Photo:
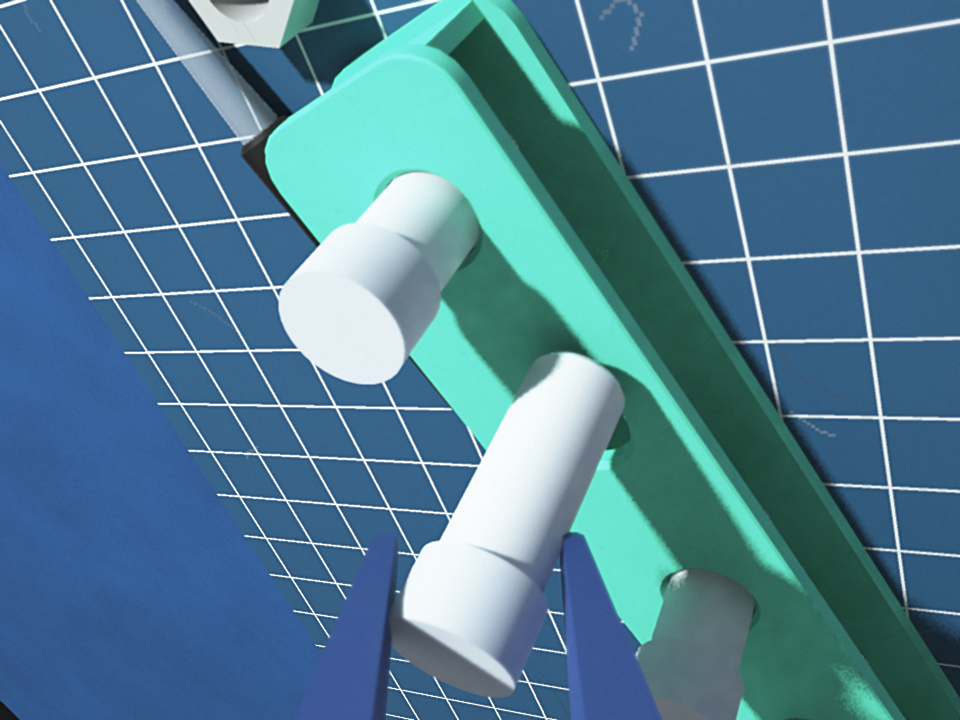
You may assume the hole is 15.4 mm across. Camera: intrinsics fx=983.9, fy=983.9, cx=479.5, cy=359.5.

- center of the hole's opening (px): [581, 430]
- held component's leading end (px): [578, 383]
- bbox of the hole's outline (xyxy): [536, 393, 628, 465]
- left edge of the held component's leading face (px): [538, 364]
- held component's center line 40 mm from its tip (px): [466, 618]
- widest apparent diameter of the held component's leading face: 91 px
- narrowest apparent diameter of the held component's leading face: 52 px
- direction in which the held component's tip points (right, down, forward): [0.41, -0.72, 0.56]
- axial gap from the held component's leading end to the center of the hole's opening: 0.3 cm
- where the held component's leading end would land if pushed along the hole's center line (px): [585, 370]

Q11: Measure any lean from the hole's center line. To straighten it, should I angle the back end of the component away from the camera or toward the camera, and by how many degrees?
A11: Toward the camera, 9 degrees

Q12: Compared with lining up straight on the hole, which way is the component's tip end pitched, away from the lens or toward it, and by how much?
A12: Toward the lens, 9°

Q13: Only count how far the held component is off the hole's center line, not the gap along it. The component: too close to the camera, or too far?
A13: Too close

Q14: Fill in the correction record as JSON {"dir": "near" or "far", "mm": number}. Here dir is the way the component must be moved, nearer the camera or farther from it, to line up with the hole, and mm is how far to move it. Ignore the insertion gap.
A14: {"dir": "far", "mm": 12}
